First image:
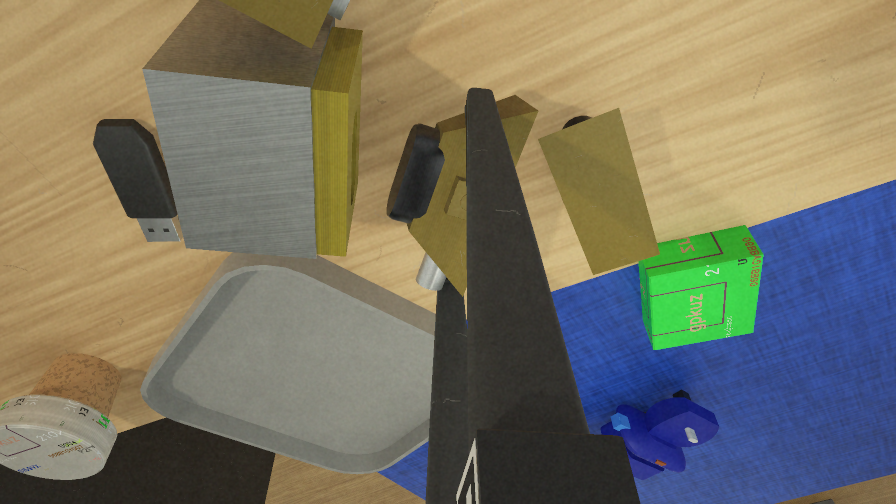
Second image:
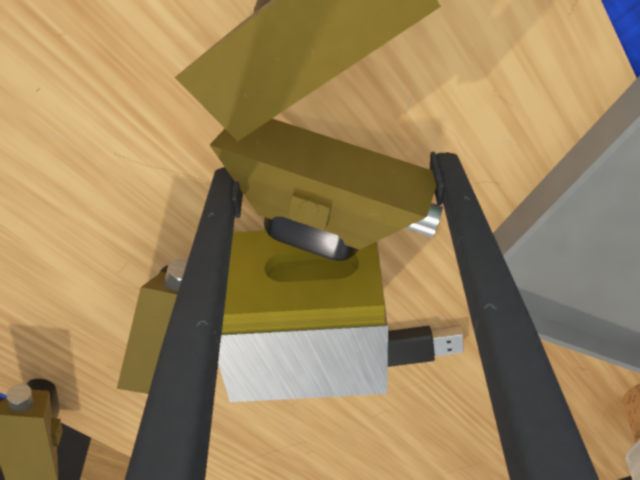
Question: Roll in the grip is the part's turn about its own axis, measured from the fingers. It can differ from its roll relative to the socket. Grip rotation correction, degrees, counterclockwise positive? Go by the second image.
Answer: +18°

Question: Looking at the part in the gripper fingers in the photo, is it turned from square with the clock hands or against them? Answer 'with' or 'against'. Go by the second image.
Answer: with

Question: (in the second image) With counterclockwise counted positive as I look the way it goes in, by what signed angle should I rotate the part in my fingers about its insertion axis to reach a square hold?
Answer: 18°

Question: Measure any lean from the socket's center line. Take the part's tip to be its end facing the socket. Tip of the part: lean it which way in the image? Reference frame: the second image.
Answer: Right

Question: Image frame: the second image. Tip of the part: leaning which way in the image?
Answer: Left

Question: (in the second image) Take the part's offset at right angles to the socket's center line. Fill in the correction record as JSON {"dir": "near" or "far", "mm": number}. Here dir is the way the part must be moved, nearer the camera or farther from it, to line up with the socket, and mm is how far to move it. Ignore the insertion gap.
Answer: {"dir": "far", "mm": 2.3}

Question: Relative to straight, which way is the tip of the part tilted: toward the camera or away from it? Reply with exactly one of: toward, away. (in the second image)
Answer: toward

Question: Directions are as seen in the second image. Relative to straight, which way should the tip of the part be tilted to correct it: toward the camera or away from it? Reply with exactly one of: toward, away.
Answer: away

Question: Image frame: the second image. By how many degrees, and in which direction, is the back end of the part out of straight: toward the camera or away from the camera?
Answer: 2°, away from the camera

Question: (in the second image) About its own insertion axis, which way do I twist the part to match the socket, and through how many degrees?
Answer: Counterclockwise, through 19 degrees.

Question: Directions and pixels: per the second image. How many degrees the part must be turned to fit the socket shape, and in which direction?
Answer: 19° counterclockwise

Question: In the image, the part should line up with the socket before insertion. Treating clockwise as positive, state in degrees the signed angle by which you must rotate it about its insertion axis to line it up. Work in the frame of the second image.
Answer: -19°
